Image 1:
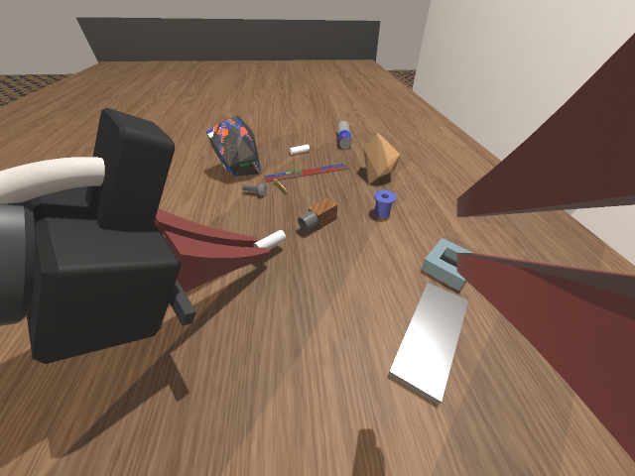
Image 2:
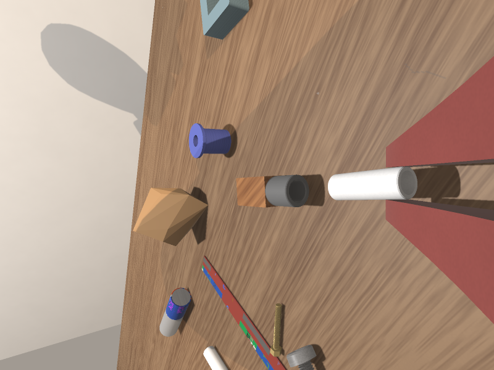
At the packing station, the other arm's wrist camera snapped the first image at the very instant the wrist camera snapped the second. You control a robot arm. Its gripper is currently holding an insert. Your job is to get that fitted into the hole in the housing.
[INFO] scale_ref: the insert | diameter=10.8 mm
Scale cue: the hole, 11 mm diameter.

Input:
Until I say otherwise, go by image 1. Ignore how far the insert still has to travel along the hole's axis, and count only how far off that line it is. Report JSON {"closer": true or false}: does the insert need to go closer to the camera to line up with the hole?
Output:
{"closer": false}
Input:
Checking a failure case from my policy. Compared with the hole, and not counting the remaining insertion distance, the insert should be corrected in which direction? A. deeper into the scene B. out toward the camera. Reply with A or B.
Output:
A
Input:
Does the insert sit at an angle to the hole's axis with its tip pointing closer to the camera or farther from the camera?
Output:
Farther
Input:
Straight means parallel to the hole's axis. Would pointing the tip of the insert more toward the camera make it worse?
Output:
No
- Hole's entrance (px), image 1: x=302, y=224
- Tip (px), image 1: x=282, y=234
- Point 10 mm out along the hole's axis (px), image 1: x=294, y=228
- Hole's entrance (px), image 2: x=297, y=190
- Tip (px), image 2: x=337, y=187
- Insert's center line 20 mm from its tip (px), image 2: x=380, y=184
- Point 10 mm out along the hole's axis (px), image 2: x=312, y=190
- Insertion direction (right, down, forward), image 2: [-0.56, 0.01, 0.83]
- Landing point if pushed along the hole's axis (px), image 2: x=292, y=187
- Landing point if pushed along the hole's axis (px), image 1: x=303, y=222
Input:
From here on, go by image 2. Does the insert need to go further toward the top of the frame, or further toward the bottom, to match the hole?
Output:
Further toward the bottom
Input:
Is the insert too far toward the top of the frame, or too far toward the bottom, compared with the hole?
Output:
Too far toward the top
